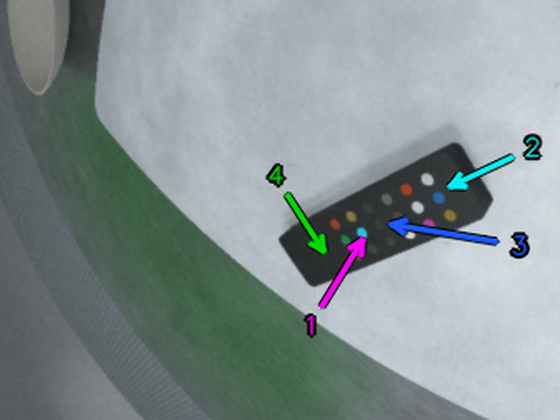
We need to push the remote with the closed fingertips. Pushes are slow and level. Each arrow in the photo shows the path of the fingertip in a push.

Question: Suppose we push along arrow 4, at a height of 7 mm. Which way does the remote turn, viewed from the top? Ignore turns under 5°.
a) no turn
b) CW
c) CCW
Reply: c
